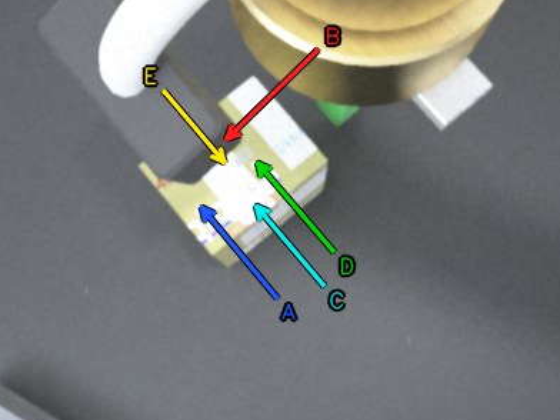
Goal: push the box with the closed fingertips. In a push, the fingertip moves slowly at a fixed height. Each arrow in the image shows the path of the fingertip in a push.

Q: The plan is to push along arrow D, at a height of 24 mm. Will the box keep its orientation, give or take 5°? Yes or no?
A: No
